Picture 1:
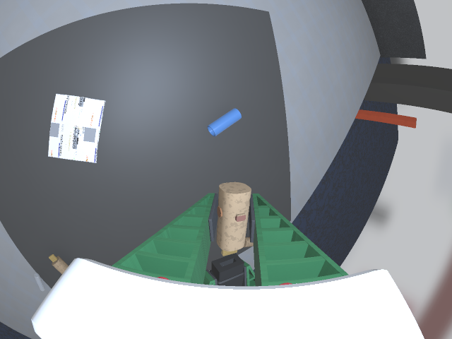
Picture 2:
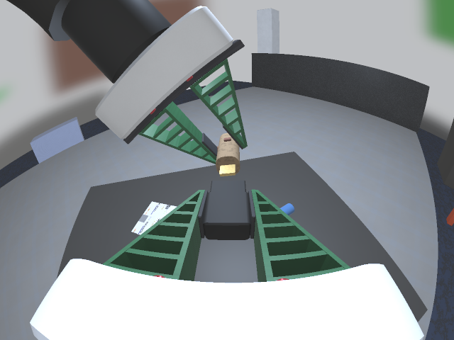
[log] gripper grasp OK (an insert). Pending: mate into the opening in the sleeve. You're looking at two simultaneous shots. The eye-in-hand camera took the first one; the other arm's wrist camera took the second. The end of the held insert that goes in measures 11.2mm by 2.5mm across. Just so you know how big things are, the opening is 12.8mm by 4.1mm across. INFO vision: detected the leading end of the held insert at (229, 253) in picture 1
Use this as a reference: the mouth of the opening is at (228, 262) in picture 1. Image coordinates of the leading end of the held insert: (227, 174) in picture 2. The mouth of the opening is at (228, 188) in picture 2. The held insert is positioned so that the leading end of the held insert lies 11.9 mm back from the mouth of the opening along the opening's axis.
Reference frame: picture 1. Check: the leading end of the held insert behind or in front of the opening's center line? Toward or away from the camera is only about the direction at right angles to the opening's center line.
in front

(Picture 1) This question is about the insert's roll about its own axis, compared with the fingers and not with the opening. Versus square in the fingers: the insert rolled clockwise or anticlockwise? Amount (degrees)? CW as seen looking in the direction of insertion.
29° anticlockwise

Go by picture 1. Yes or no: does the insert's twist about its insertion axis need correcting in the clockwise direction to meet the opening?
No

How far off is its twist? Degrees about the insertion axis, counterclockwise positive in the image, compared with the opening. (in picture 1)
-7
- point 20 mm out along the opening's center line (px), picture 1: (229, 242)
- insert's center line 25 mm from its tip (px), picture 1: (231, 224)
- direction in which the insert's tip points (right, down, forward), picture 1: [-0.07, 0.97, 0.25]
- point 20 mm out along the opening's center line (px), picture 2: (229, 169)
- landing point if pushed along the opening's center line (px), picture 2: (226, 185)
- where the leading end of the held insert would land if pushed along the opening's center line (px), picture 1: (228, 264)

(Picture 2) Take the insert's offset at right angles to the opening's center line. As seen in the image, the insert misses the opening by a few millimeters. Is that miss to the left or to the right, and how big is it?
To the left, 1.2 mm

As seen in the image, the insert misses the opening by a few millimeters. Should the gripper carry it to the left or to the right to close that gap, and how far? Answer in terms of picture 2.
To the right, 1.2 mm

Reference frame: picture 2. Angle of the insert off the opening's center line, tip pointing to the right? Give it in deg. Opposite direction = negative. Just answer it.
-1
